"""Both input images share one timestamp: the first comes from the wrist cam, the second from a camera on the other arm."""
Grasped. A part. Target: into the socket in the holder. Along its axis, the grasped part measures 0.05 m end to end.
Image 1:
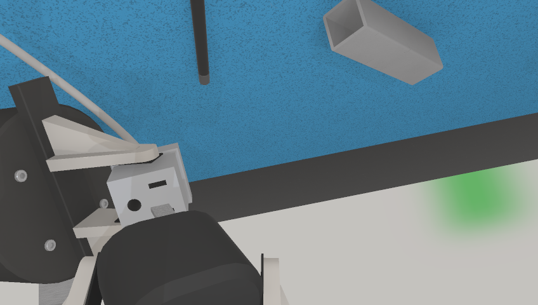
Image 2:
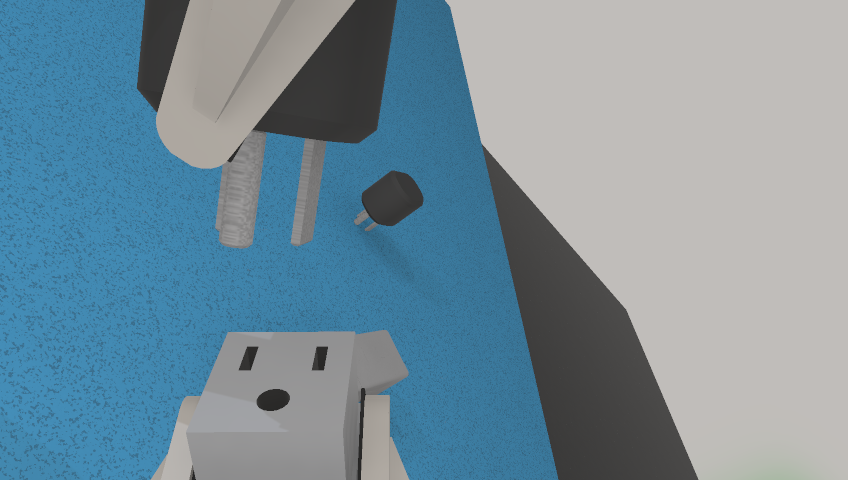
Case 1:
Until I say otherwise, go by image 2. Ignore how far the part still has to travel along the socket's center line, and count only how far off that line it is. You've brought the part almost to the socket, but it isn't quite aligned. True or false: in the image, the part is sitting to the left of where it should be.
True
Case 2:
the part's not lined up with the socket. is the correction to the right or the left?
to the right
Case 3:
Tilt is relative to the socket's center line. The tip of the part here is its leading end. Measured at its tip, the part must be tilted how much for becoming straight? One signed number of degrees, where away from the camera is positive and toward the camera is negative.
+15°
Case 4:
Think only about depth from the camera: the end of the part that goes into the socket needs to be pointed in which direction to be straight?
Away from the camera
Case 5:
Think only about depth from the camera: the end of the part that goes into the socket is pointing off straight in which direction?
Toward the camera
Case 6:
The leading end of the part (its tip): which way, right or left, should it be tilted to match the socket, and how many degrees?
Right, 14°
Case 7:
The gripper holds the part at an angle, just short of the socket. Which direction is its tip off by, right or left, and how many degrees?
Left, 14 degrees
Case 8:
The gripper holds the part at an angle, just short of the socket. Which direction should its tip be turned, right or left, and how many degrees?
Right, 14 degrees
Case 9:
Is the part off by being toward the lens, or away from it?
Away from the lens, 2.0 mm.
